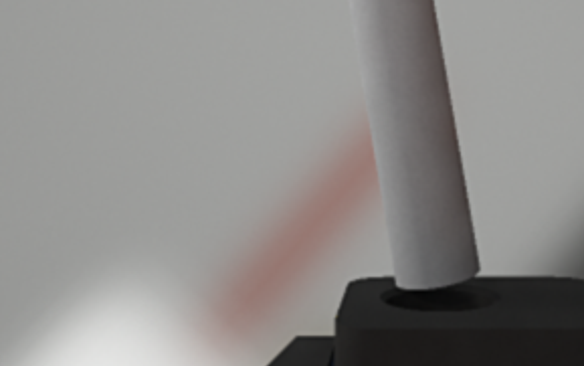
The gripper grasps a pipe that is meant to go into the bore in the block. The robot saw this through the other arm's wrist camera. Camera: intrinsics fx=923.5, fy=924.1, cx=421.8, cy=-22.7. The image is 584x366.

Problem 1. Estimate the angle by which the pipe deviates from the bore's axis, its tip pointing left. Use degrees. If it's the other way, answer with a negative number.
-10

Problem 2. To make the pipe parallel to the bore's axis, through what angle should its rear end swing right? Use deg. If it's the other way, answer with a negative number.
10

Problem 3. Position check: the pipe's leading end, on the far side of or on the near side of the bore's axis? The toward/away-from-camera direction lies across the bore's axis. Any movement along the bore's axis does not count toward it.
far side

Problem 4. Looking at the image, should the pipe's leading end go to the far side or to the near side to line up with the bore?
near side

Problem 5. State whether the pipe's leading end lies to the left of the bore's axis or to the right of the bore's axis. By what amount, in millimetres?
0.3 mm left
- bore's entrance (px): (440, 296)
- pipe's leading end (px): (438, 275)
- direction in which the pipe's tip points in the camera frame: [0.17, 0.98, -0.07]
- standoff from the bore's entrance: 2.8 mm
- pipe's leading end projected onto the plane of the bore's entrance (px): (438, 293)
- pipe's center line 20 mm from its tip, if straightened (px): (438, 153)
